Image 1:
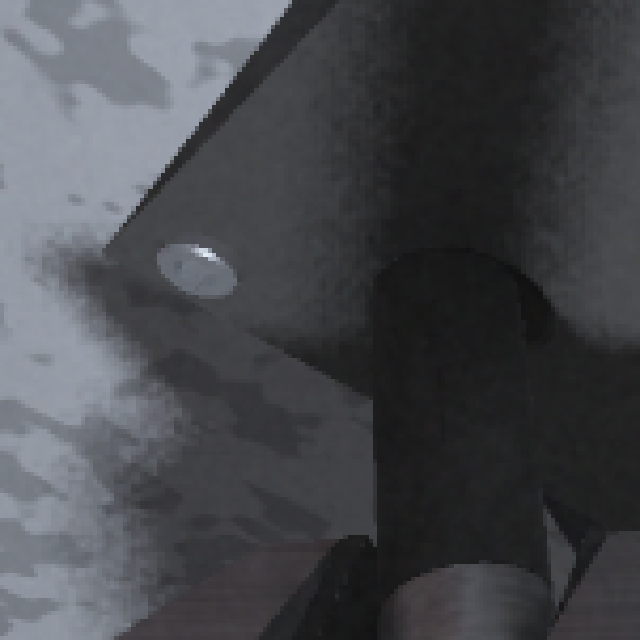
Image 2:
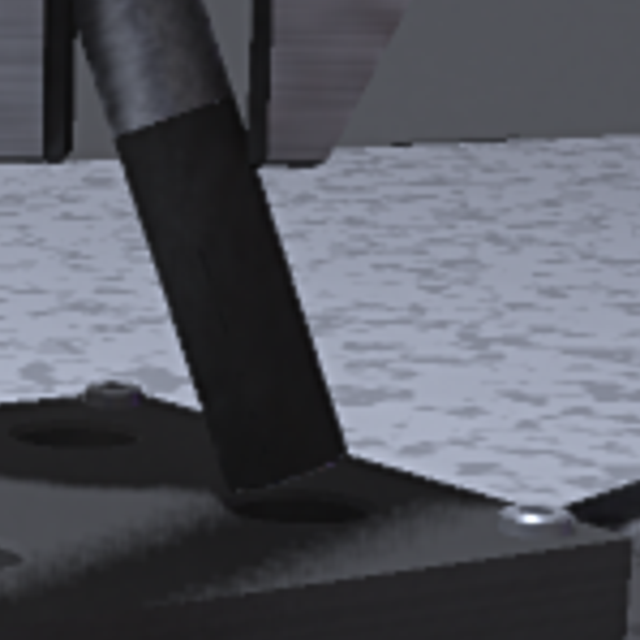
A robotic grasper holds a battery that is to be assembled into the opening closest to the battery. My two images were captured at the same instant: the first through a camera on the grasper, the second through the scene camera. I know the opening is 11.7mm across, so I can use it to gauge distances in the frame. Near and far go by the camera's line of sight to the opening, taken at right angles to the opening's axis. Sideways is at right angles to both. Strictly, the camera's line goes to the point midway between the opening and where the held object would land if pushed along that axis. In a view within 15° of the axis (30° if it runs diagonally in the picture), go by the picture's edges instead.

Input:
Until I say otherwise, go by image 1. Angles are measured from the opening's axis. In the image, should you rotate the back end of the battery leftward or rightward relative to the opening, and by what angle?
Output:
Leftward, 19°
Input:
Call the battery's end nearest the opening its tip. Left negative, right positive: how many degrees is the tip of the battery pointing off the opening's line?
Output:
-19°
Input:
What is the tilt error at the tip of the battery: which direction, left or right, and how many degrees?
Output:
Left, 19°
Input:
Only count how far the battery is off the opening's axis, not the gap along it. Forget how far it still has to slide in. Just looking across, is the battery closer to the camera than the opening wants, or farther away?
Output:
closer
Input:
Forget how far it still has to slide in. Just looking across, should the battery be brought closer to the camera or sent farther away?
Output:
farther away
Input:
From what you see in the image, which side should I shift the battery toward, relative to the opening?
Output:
The right
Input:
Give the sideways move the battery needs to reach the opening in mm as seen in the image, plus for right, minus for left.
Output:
+2 mm
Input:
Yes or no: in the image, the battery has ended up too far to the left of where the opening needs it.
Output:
Yes
